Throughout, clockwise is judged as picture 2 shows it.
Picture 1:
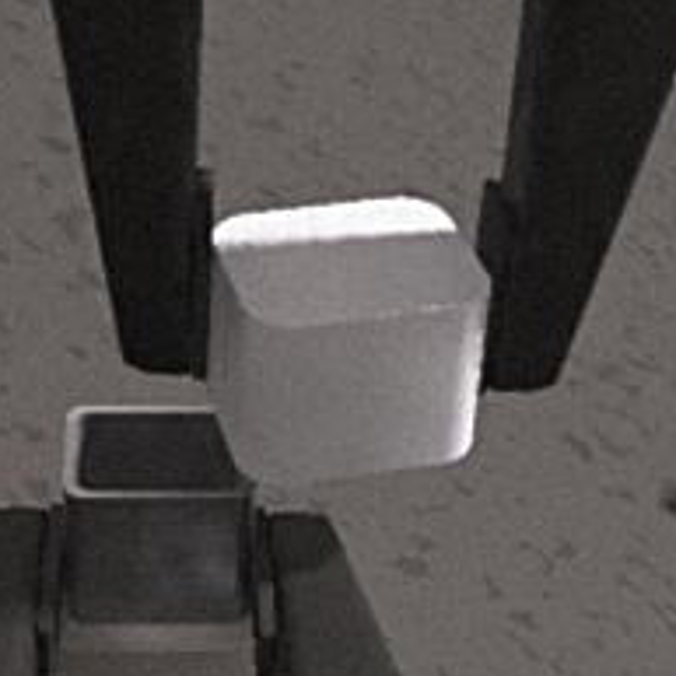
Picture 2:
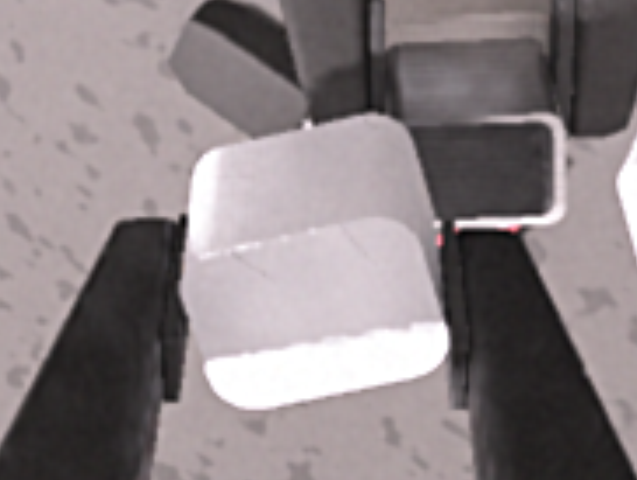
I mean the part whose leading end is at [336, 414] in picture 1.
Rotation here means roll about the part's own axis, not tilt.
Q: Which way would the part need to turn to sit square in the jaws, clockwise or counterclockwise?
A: Clockwise
